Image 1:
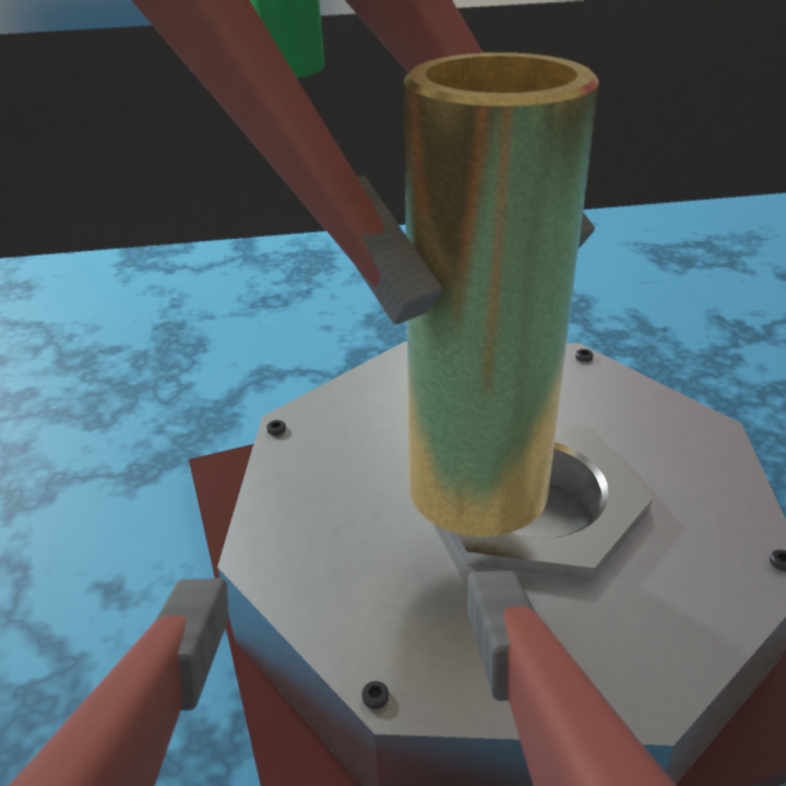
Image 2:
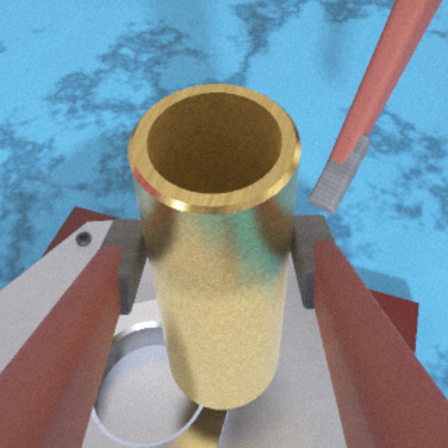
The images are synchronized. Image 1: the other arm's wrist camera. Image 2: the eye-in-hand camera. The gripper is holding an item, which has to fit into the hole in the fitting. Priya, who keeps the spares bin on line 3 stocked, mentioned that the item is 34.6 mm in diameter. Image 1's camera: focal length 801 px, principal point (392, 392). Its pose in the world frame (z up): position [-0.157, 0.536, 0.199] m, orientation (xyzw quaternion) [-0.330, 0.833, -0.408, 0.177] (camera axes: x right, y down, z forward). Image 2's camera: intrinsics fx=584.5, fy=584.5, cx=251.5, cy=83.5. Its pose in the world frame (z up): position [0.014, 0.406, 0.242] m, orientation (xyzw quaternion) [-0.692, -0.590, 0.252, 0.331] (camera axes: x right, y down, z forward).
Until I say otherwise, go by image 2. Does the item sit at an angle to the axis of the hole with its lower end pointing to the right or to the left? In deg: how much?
1.8° right
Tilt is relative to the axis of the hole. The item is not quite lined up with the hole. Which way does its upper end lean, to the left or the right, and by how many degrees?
To the left, 1.8°
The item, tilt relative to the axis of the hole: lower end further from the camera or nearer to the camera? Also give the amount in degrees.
1.4° further
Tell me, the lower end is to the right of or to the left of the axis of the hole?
right
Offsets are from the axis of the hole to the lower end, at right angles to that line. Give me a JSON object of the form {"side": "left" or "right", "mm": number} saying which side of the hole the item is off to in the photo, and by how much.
{"side": "right", "mm": 24}
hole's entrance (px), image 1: (535, 484)
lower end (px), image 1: (477, 486)
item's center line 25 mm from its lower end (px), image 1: (482, 405)
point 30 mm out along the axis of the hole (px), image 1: (544, 399)
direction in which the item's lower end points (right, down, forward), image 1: [0.02, 0.82, 0.57]
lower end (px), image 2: (224, 349)
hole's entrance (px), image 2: (149, 379)
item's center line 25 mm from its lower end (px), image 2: (222, 312)
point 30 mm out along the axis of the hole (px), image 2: (141, 335)
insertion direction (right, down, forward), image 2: [-0.04, 0.75, 0.65]
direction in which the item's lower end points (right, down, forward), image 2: [-0.01, 0.74, 0.68]
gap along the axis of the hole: 16 mm
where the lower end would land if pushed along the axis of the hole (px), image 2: (223, 371)
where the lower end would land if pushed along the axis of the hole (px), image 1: (475, 530)
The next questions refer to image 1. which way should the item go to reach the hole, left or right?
right
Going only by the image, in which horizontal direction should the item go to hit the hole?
Rightward
